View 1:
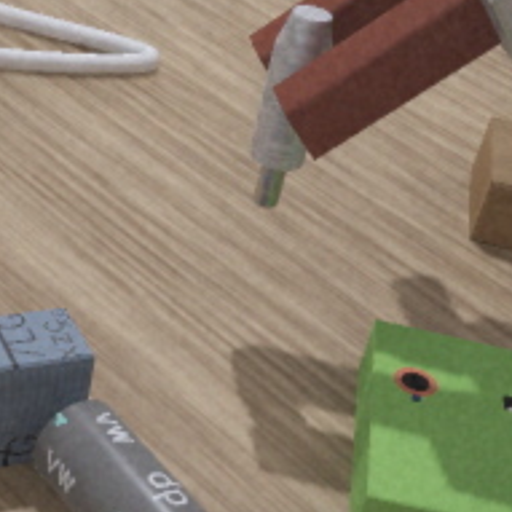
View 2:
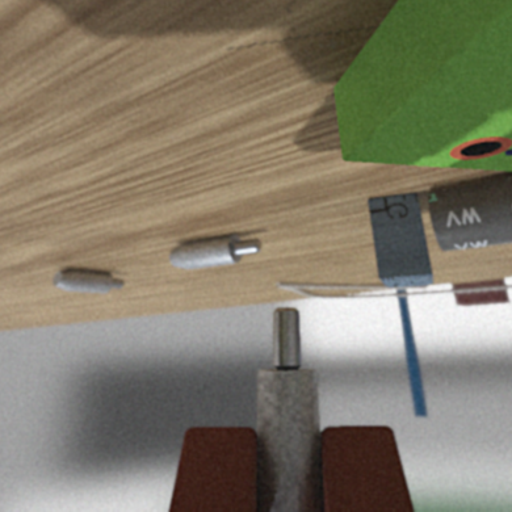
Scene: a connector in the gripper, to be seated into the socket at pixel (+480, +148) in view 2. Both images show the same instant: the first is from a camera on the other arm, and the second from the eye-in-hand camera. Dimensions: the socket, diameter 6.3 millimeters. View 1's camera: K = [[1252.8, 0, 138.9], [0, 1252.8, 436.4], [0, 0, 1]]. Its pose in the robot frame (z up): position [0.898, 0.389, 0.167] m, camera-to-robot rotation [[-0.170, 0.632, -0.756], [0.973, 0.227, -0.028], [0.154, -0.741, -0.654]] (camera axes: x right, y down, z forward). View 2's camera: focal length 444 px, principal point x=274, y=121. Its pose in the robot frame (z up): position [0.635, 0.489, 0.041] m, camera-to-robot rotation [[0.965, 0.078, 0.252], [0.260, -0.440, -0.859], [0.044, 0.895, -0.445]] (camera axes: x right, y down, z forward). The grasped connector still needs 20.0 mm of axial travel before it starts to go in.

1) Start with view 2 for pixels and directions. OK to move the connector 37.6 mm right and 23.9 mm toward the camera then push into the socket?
Yes. It's already straight, so go ahead.
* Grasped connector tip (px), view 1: x=264, y=204
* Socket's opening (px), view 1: x=415, y=381
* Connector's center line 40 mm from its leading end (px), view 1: x=310, y=20
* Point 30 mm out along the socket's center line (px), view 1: x=462, y=261
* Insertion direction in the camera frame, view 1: [-0.15, 0.74, 0.65]
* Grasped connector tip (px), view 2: x=286, y=307
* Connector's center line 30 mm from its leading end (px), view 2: x=290, y=497
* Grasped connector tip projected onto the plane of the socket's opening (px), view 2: x=281, y=210
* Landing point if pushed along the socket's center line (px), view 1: x=244, y=282
